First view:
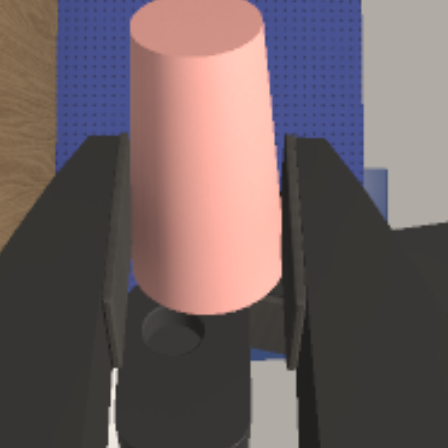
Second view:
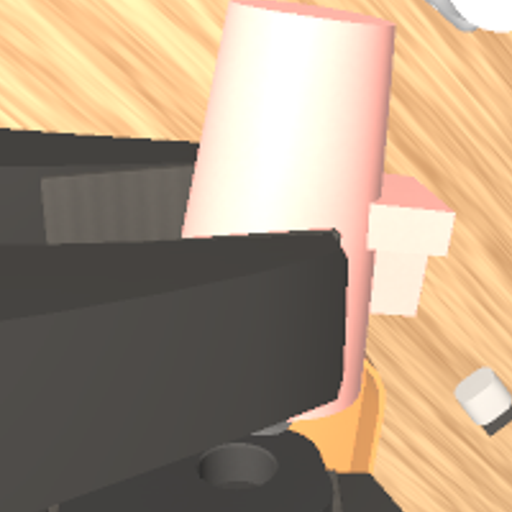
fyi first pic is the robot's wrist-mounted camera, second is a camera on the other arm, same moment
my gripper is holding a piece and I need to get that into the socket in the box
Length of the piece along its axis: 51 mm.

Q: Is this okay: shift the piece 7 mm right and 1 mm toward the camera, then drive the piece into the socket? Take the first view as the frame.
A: No. That move goes the wrong way. Swing the piece's tail end 2.0 degrees right and 8.5 degrees toward the camera, pivoting on its leading end. Shift the piece 7 mm left and 1 mm toward the camera. Then guide it straight in.
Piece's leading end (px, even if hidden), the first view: [209, 285]
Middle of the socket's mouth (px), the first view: [173, 329]
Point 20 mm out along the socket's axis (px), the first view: [169, 261]
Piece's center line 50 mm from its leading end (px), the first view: [196, 25]
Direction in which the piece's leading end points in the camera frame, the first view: [0.03, 0.82, 0.57]
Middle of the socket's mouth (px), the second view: [236, 465]
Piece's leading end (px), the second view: [252, 415]
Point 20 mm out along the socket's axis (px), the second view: [235, 337]
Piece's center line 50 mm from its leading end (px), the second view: [312, 15]
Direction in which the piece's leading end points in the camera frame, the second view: [-0.11, 0.86, 0.49]
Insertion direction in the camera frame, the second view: [0.03, 0.84, 0.54]
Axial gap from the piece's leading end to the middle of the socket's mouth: 12 mm
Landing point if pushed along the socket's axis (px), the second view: [253, 492]
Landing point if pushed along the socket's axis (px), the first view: [209, 324]
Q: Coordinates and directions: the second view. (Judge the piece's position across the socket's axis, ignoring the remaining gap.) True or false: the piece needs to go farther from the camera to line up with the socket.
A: True
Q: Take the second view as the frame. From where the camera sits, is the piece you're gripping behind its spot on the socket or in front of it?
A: In front
